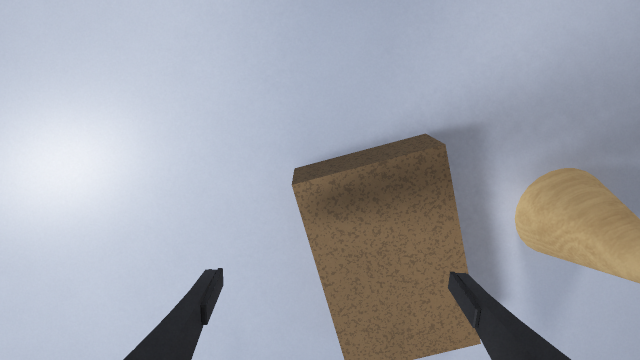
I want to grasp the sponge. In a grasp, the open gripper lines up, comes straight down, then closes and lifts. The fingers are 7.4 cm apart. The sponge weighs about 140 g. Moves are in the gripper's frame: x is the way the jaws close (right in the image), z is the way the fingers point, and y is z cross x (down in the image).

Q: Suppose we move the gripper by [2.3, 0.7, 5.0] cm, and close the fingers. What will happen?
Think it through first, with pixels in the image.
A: Open fingertips: [298, 234] and [458, 237]
Their height above the table: 1.7 cm
Way in: clear.
The fingers overlap it by 1.0 cm from their tips.
Width at the pads: 6.8 cm
Once gripped, the pads press on it about 15° from head-on.
Weight: about 140 g
Center of mass: [386, 255], 1.2 cm horizontally from the middle of where it's gripped
The pads can hold that.
Answer: It's held firmly, and lifts cleanly.

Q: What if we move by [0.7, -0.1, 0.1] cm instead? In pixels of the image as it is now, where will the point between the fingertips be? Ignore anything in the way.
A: [357, 272]

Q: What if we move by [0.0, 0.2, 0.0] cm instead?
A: [336, 284]
